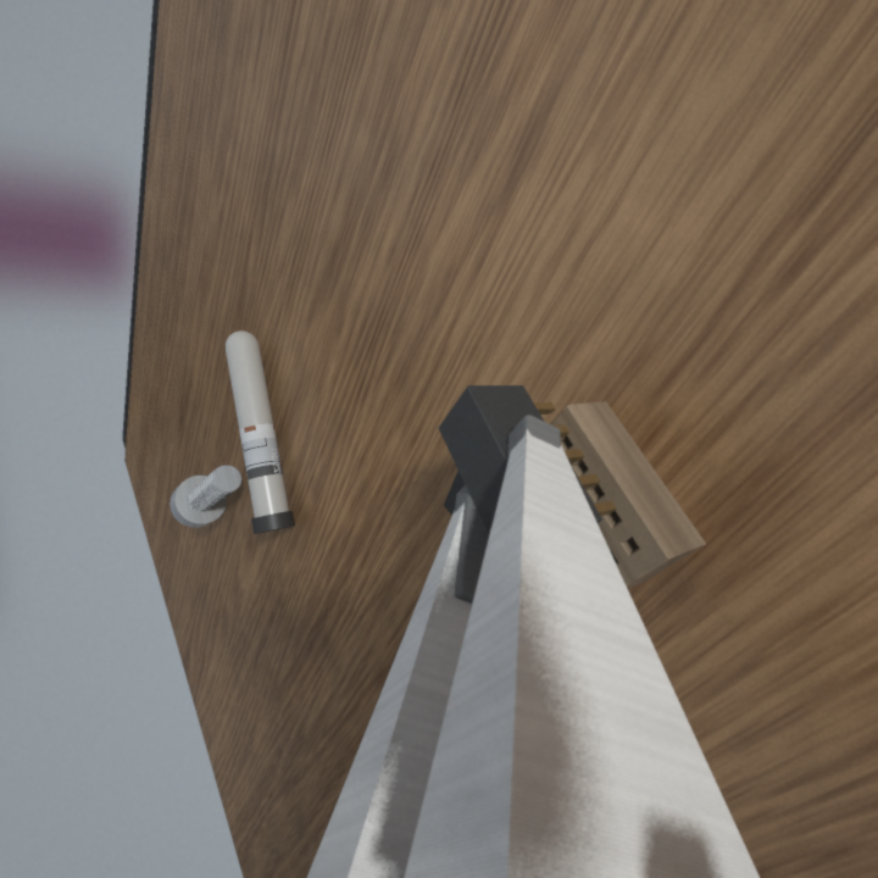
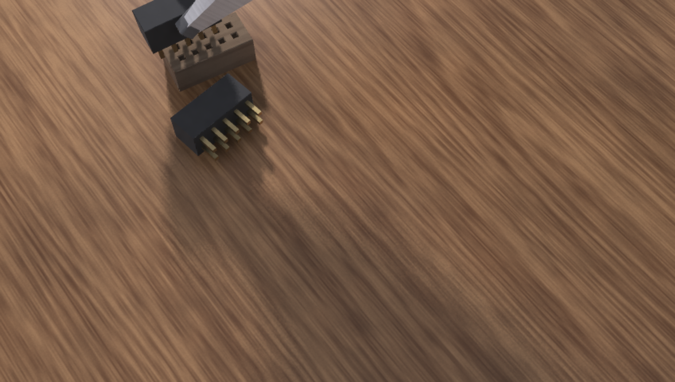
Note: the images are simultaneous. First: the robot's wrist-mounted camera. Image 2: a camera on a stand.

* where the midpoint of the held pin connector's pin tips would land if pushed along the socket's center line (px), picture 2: [186, 42]
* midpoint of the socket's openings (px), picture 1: [586, 500]
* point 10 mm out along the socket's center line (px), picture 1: [562, 506]
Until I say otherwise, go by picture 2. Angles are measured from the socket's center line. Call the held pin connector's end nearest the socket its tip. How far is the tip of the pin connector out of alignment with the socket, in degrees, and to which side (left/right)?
3 degrees, right
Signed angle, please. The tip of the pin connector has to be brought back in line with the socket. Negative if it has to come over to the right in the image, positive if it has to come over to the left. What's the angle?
3°
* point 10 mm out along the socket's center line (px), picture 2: [202, 29]
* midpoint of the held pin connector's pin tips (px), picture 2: [185, 39]
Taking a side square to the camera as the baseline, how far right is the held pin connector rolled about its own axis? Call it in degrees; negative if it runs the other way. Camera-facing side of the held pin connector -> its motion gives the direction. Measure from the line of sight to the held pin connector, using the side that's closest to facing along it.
9
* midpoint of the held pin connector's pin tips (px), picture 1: [571, 463]
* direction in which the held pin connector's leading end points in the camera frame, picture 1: [0.82, -0.06, 0.57]
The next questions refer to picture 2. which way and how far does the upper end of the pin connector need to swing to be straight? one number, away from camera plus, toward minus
+2°
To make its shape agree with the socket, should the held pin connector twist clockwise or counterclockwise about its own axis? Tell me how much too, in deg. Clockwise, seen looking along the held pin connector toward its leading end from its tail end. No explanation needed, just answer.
1 deg clockwise
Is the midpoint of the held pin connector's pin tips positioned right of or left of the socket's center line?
left
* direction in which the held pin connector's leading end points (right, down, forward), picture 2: [0.07, 0.46, 0.89]
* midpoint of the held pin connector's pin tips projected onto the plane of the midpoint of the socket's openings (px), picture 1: [577, 462]
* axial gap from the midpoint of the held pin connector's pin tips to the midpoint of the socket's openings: 2.9 mm
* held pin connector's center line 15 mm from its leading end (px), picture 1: [530, 468]
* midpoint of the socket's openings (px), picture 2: [205, 41]
